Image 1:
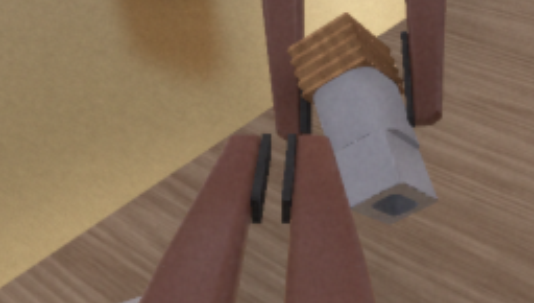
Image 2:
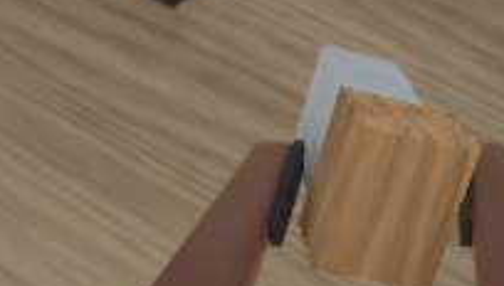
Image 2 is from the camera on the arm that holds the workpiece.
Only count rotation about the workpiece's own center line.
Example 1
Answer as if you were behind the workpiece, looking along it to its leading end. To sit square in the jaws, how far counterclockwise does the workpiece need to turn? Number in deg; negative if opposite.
19
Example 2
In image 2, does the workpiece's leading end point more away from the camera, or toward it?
Away
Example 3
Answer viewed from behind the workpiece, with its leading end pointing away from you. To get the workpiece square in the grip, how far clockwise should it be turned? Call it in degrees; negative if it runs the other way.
-19
